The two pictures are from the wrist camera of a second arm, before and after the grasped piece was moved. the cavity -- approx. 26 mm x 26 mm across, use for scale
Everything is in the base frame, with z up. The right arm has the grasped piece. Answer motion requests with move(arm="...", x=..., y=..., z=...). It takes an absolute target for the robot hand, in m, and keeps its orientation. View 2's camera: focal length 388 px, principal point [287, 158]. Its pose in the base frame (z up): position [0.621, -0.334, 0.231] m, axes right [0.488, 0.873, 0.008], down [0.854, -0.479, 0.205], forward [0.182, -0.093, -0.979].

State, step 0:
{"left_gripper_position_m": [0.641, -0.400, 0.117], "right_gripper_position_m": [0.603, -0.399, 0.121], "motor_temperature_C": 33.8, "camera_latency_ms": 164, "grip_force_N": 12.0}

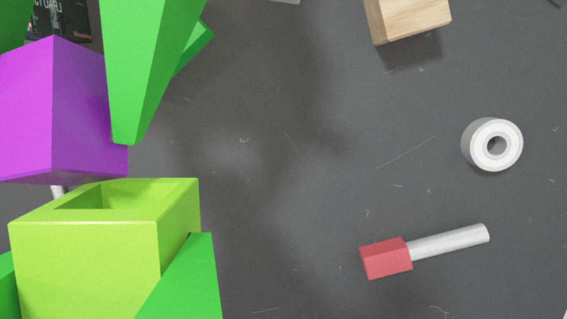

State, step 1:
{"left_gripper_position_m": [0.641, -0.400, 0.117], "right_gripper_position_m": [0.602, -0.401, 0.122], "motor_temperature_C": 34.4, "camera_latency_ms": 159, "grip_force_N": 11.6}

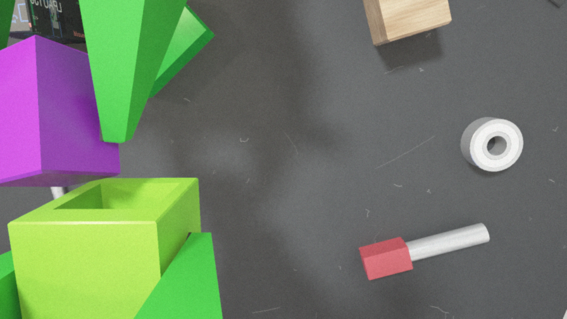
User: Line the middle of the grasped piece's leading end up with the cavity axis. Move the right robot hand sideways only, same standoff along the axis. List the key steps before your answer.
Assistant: Now at [0.602, -0.401, 0.122]
Move by [0.008, 0.014, -0.005]
x: 0.602 + 0.008 = 0.610
y: -0.401 + 0.014 = -0.387
z: 0.122 - 0.005 = 0.117
So: move(arm="right", x=0.610, y=-0.387, z=0.117)
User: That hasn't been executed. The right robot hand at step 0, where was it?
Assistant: [0.603, -0.399, 0.121]
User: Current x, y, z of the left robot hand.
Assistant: [0.641, -0.400, 0.117]
